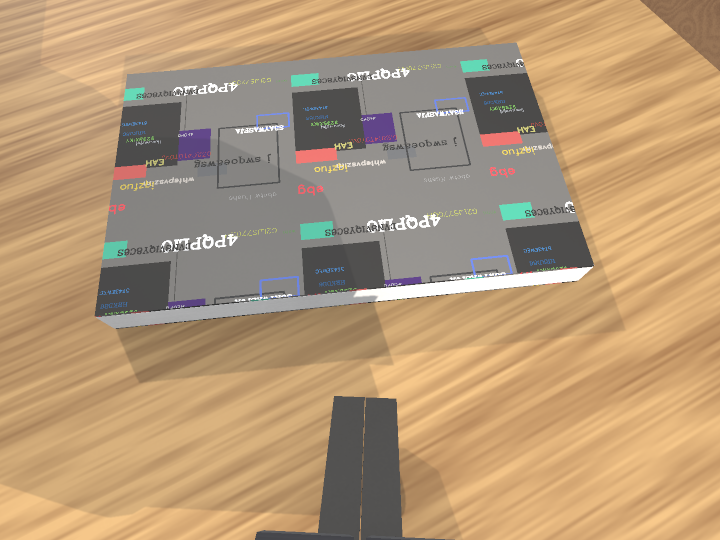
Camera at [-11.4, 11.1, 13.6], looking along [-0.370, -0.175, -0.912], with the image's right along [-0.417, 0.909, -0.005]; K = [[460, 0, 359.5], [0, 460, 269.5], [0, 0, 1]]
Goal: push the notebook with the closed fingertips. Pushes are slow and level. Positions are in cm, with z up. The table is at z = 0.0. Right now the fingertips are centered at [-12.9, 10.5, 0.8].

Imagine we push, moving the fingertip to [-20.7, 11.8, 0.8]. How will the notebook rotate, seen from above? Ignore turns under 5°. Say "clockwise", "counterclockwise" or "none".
counterclockwise

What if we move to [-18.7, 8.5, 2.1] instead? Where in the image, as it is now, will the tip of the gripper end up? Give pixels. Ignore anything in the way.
[383, 191]
